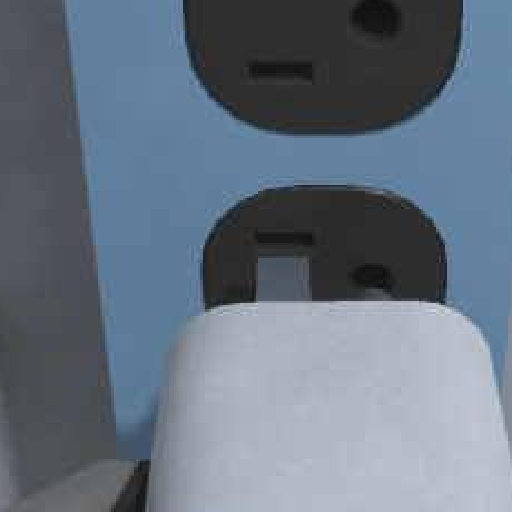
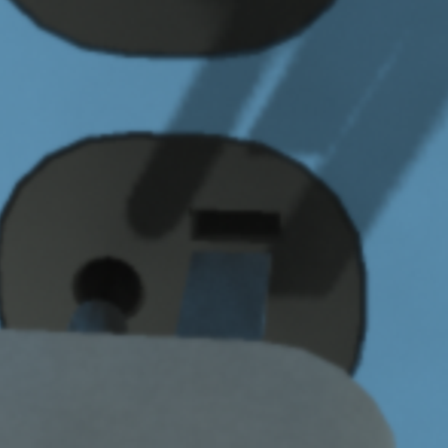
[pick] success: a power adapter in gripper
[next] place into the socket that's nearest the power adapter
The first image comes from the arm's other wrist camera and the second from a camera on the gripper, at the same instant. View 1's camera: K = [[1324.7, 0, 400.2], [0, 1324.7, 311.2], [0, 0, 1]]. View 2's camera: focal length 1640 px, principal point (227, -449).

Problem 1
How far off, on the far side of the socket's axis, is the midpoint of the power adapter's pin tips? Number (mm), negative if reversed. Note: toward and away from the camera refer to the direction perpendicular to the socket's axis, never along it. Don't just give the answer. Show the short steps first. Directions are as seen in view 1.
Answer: View 1: leading end at (325, 302), socket at (325, 284)
View 2: leading end at (171, 325), socket at (178, 291)
Let g be the gap along the axis, d the offset away from view 1's camera, and s the offset to the right in view 1
s ≈ 0.0 mm
In view 1 it looks 2.2 mm out along the axis: 0.55 g + 0.83 d = 2.2
In view 2 it looks 2.6 mm out along the axis: 0.59 g - 0.79 d + 0.18 s = 2.6
Solving: g = 4.2 mm, d = -0.1 mm
Final answer: -0.1
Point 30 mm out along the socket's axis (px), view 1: (328, 434)
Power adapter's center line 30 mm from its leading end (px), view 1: (331, 459)
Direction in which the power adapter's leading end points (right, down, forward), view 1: [-0.07, -0.57, 0.82]
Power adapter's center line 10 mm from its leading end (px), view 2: (153, 412)
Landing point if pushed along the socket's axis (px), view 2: (178, 293)
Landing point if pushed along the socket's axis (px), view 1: (325, 283)
